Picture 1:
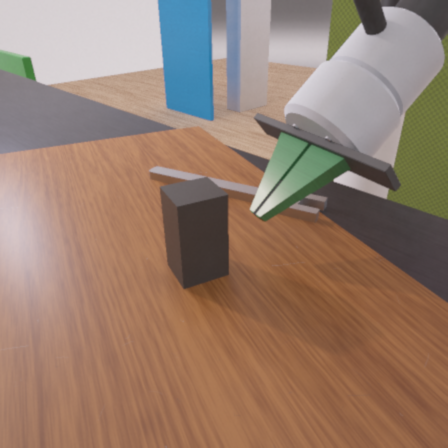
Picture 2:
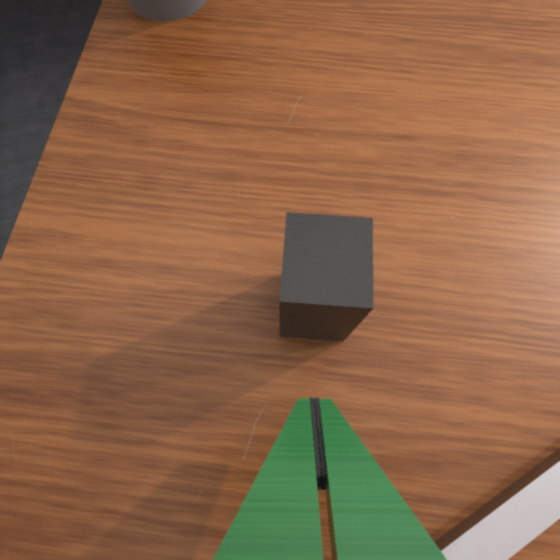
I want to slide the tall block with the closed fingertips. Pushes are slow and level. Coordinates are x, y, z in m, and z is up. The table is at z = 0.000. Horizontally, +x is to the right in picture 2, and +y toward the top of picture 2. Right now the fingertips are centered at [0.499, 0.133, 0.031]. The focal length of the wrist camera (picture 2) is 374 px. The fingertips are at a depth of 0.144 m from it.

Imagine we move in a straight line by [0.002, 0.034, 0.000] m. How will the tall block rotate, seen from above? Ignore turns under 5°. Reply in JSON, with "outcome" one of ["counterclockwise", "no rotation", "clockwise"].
{"outcome": "no rotation"}

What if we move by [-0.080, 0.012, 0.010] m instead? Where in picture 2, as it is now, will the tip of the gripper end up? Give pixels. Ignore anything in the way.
[98, 369]

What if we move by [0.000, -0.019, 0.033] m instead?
[325, 471]

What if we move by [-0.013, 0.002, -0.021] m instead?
[281, 400]

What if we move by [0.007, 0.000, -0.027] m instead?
[324, 405]
